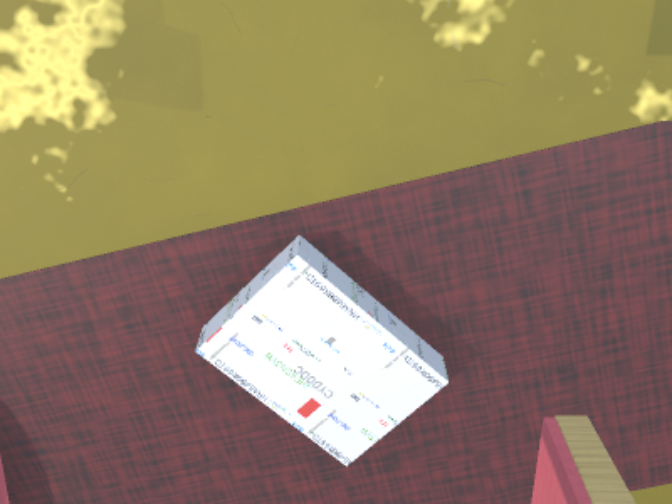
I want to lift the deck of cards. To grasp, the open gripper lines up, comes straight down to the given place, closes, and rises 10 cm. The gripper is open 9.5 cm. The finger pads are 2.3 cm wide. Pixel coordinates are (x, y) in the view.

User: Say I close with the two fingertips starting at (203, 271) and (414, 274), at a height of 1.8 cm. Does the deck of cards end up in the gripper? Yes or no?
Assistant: No
